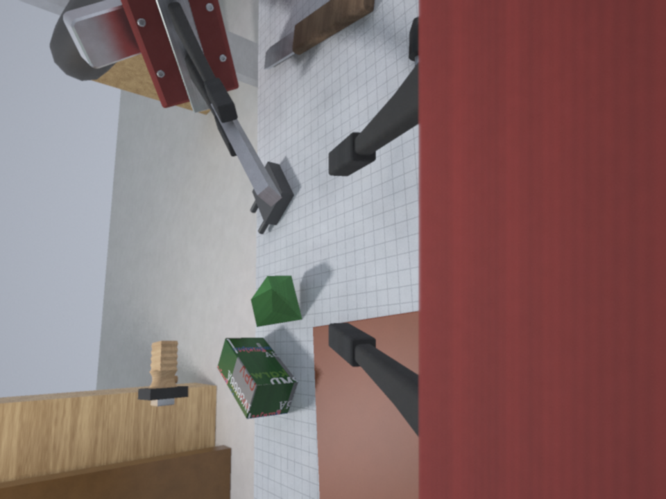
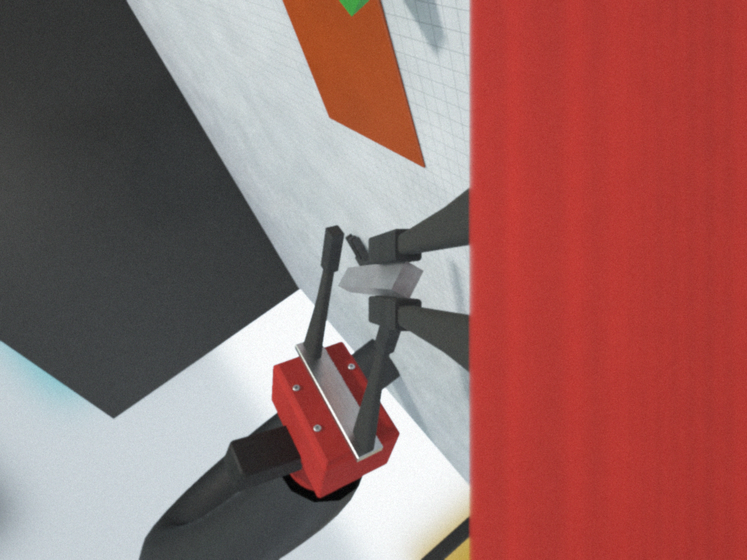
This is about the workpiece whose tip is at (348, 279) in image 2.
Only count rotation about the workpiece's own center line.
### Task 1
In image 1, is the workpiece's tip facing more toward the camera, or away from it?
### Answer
Toward
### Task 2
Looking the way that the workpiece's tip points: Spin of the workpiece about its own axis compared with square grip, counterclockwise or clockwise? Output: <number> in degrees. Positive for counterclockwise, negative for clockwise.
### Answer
-29
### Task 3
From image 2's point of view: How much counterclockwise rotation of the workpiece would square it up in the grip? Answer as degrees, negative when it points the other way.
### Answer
29
